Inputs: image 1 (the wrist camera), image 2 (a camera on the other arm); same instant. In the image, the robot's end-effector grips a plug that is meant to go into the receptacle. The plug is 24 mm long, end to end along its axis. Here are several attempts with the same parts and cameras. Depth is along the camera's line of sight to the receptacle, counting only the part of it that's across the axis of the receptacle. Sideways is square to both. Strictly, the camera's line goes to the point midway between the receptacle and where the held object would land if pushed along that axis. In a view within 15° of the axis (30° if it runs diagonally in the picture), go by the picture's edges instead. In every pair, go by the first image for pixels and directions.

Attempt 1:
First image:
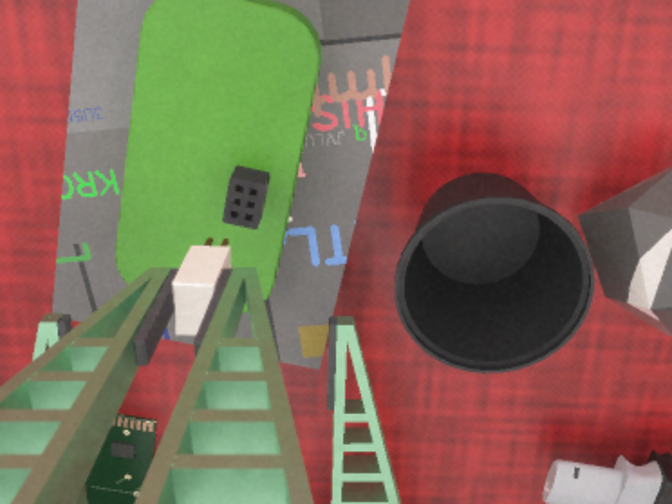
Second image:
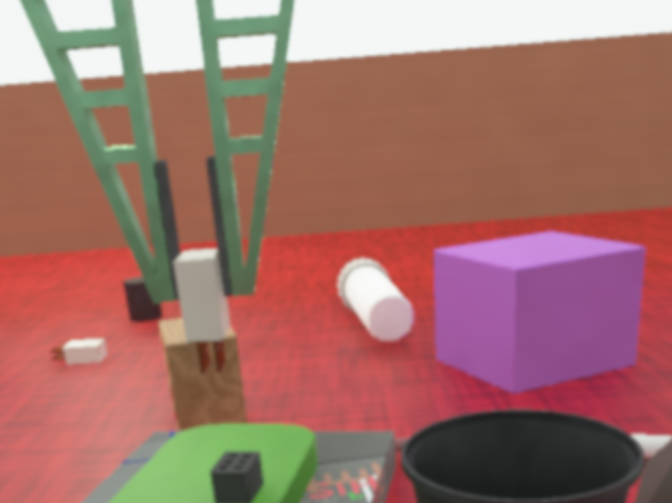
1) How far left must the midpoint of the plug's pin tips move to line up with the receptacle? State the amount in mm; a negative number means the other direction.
-0.6

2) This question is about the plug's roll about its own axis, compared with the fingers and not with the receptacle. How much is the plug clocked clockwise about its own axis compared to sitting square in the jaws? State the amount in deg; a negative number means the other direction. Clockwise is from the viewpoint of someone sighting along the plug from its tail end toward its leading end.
+3
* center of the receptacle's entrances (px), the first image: (243, 203)
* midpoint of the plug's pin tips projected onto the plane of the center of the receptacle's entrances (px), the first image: (237, 211)

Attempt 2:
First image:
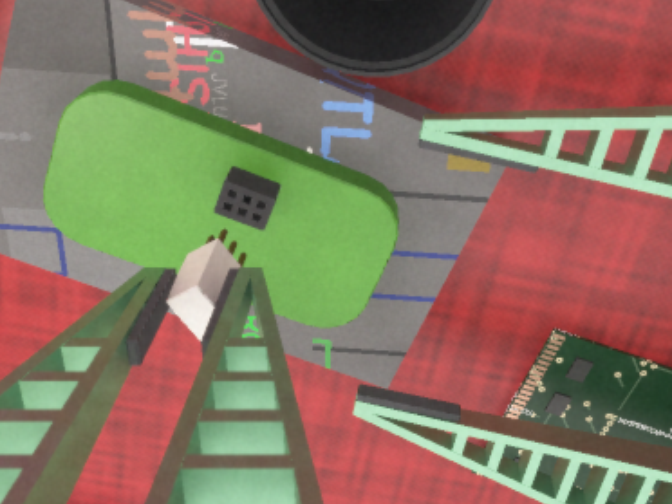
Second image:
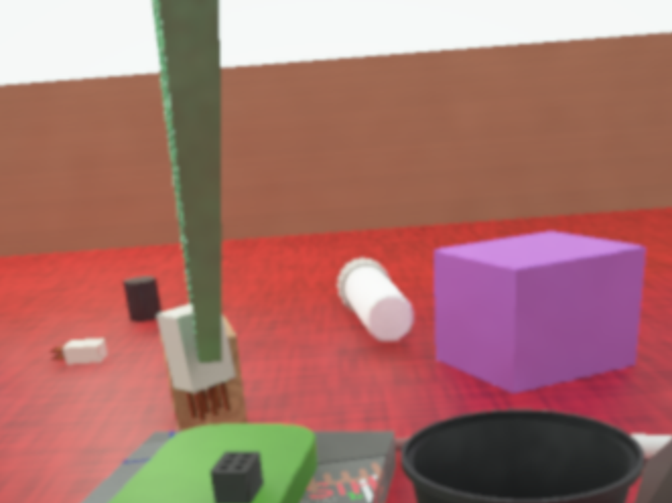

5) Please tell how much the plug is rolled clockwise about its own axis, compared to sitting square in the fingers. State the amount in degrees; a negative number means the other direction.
-31
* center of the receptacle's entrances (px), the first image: (244, 206)
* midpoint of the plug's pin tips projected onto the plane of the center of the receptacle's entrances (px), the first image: (238, 220)

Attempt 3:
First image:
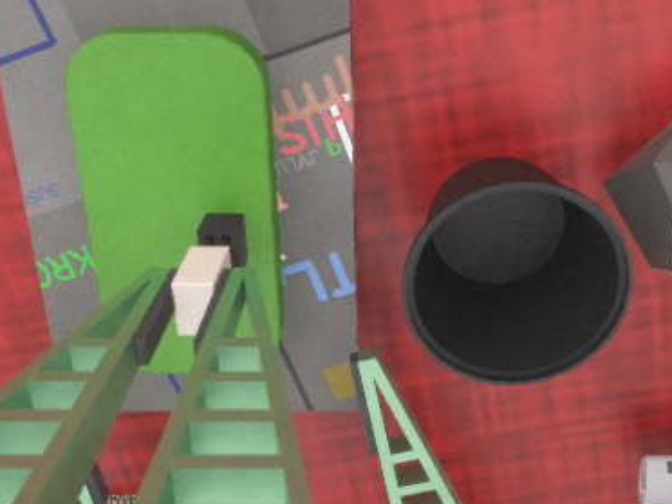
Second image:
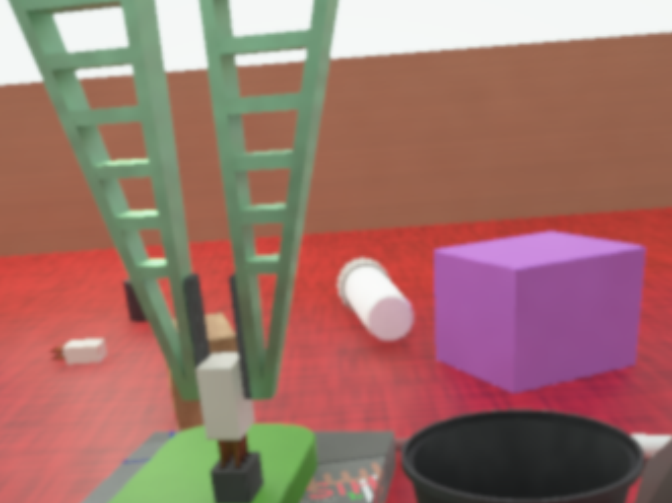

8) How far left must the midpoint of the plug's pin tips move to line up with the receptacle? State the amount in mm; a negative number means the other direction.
0.0

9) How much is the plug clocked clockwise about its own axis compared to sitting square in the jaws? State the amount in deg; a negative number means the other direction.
0
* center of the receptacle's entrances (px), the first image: (219, 254)
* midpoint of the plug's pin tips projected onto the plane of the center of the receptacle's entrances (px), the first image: (219, 254)

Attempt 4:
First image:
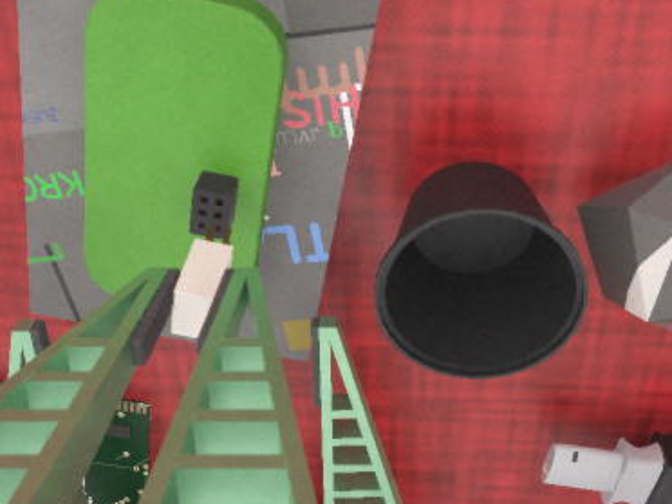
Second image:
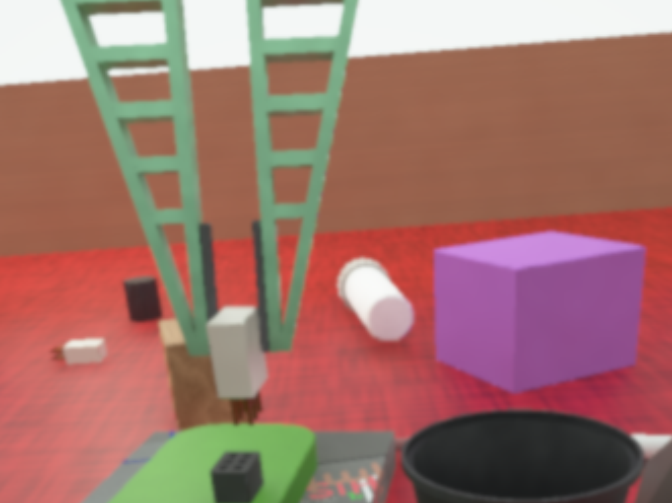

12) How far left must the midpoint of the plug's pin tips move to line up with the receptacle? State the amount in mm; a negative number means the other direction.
+4.1

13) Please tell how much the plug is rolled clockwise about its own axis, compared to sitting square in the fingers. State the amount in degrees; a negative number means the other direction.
+13
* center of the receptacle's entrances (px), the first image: (210, 214)
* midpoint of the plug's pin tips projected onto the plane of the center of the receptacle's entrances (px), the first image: (229, 215)

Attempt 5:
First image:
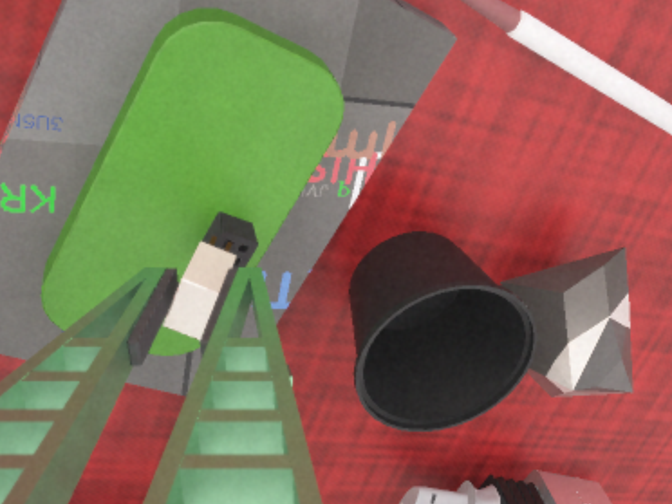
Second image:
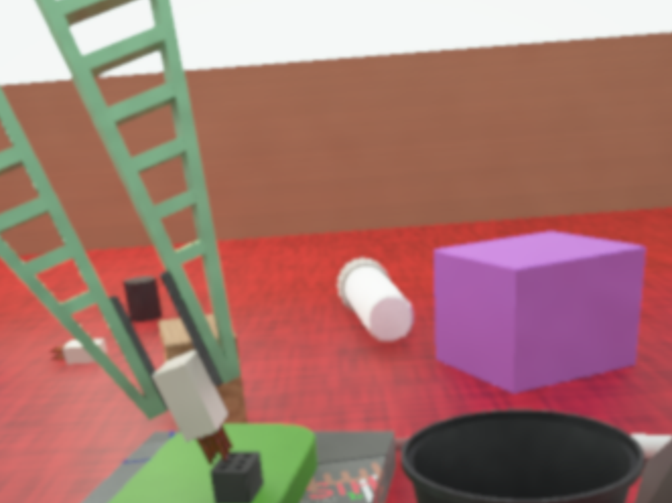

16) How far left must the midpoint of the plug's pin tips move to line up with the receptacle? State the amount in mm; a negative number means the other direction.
-2.5

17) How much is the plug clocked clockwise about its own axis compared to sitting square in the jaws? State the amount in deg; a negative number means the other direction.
+25
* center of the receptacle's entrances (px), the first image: (228, 259)
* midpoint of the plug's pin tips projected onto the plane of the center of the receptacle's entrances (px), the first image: (215, 251)
